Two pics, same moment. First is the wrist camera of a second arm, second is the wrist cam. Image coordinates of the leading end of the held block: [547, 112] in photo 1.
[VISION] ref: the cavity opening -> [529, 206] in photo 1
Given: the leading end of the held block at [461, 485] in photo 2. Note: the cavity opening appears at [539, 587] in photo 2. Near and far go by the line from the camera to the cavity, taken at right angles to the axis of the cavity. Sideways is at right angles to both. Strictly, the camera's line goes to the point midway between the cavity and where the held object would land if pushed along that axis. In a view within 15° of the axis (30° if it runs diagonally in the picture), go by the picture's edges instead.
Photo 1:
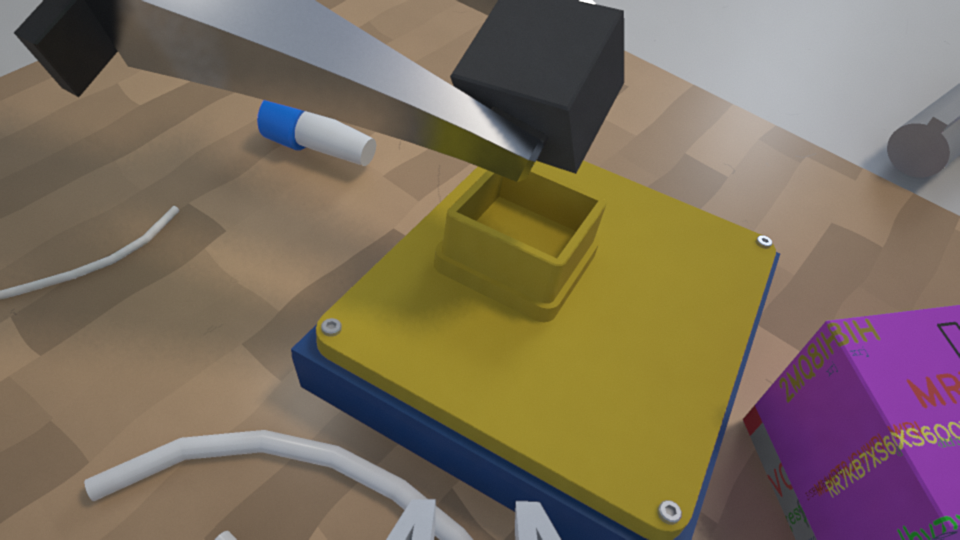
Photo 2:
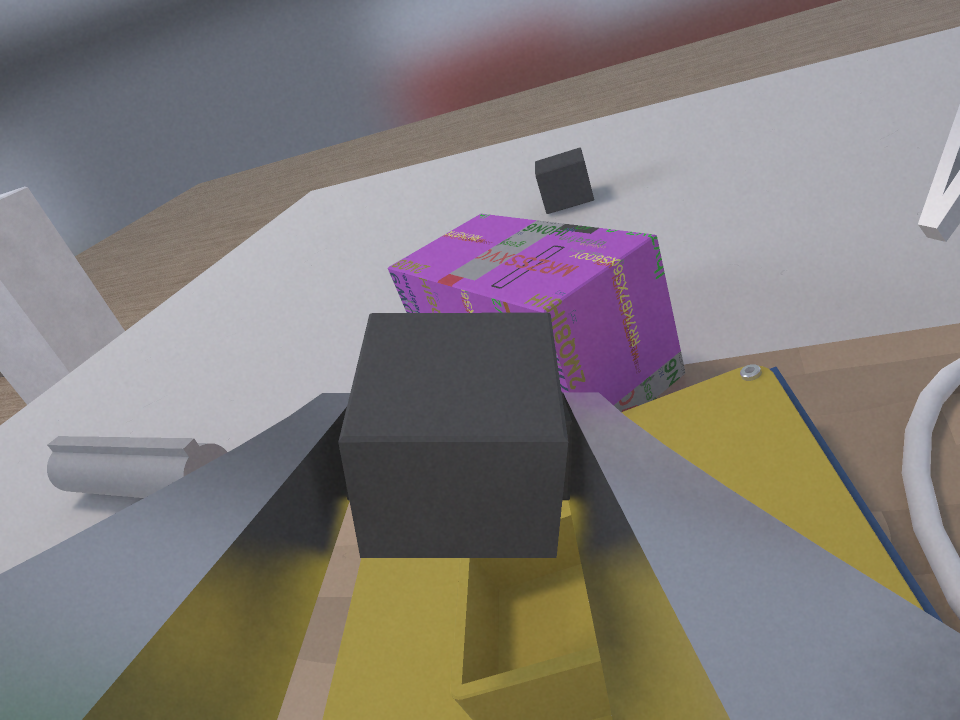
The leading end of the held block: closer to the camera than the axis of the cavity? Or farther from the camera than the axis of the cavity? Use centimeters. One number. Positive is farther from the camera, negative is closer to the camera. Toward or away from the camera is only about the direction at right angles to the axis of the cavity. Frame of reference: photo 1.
0.12
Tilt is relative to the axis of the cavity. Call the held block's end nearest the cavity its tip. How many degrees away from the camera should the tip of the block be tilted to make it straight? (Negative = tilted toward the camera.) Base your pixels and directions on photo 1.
-24°
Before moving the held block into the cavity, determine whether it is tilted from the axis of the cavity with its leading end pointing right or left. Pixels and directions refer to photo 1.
Right
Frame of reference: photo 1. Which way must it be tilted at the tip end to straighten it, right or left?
left
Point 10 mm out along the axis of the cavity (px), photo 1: [535, 180]
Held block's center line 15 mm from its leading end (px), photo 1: [542, 77]
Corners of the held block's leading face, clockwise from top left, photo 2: [386, 427], [540, 427], [552, 557], [364, 556]
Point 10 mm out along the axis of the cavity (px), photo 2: [518, 556]
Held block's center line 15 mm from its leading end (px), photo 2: [458, 426]
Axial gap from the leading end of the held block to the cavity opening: 3.29 cm
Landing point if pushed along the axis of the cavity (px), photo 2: [535, 594]
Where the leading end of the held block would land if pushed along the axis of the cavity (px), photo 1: [526, 202]
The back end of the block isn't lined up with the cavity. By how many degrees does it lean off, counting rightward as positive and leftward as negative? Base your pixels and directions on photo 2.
+21°
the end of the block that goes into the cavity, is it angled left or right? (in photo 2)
left
